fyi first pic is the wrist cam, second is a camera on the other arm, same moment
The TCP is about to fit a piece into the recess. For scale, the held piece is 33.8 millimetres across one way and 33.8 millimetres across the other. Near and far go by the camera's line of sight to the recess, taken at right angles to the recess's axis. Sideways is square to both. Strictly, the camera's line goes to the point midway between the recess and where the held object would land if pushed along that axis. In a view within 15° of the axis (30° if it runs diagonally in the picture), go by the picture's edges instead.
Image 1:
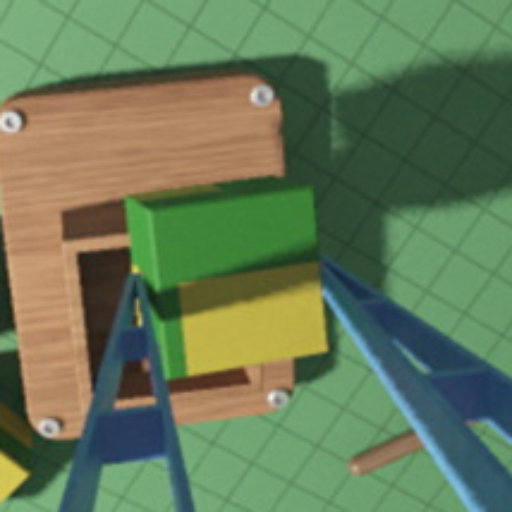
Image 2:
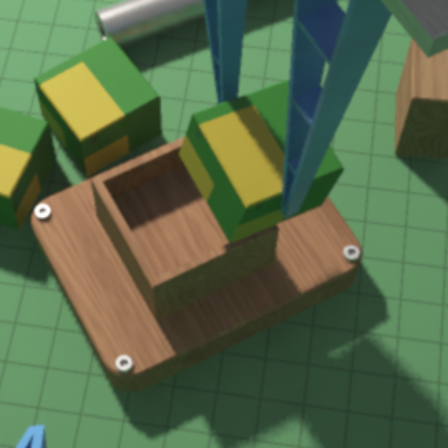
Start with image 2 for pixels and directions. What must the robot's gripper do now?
Tilt the piece's tail end 11 degrees to the left, pivoting on its leading end. Move the piece 21.0 mm to the left. Then guide it straight in.
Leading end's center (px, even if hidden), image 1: x=206, y=258
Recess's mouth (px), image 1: x=166, y=320
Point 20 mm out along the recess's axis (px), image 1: x=177, y=358
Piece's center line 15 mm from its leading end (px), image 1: x=226, y=272
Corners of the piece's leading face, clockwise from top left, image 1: x=127, y=196, x=268, y=177, x=281, y=317, x=143, y=341
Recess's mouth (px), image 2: x=183, y=202
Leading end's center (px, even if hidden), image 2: x=249, y=181
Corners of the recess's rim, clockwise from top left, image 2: x=102, y=181, x=208, y=133, x=267, y=224, x=156, y=276
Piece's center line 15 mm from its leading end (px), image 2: x=261, y=156
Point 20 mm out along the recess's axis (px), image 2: x=182, y=169
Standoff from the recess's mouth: 11.8 mm
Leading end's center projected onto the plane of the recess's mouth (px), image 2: x=248, y=200
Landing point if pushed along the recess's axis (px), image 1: x=197, y=241
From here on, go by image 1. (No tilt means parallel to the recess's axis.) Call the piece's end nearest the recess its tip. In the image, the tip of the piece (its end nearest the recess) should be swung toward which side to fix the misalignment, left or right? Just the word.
right
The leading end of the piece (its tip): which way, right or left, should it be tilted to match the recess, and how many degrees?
Right, 9°
